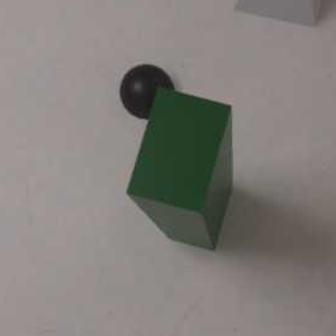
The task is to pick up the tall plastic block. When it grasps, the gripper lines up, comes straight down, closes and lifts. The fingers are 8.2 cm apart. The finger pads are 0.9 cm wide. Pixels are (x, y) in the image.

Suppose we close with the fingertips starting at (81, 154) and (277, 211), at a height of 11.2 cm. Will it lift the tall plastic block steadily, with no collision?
Yes.
